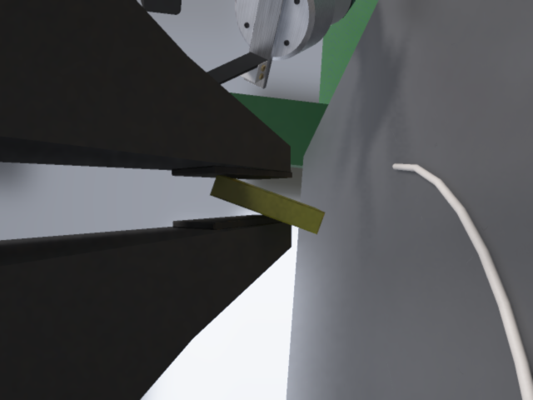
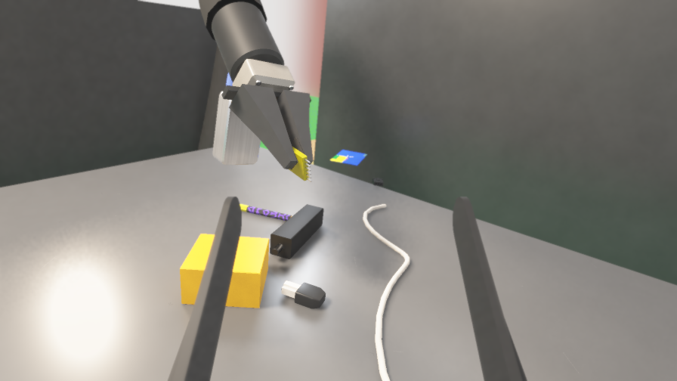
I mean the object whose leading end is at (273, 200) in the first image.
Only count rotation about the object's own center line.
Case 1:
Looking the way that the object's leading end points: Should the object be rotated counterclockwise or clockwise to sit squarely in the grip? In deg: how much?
counterclockwise, 21 deg

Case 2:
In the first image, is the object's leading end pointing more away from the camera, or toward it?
away

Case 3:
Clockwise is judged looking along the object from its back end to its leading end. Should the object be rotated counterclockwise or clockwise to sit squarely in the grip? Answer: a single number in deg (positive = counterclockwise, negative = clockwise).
21

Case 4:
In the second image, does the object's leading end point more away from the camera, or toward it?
toward
